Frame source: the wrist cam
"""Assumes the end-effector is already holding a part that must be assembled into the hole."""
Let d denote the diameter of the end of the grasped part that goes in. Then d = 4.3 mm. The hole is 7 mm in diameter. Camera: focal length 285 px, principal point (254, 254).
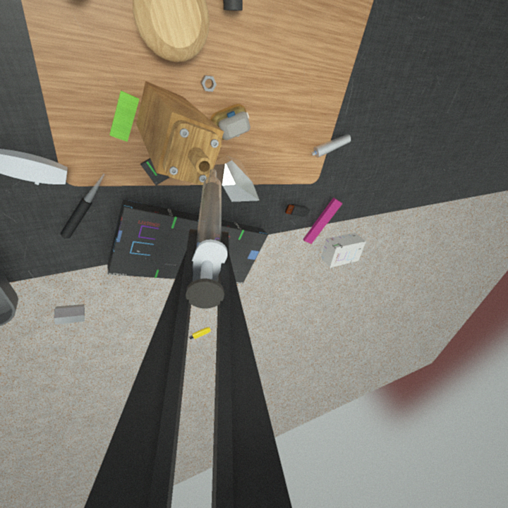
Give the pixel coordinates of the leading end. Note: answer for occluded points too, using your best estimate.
(213, 171)

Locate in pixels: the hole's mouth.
(204, 166)

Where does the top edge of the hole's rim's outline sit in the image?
(203, 160)

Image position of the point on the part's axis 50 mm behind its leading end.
(210, 213)

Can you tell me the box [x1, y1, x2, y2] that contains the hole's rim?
[198, 160, 209, 171]

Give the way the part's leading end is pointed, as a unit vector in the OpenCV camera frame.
[-0.09, -0.60, 0.80]

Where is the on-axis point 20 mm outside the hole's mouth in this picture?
(214, 179)

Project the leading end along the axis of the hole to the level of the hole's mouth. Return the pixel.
(208, 165)

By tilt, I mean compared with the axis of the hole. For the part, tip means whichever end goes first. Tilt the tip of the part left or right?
Left

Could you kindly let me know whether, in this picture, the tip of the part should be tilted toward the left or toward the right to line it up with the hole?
The tip should be tilted toward the left.
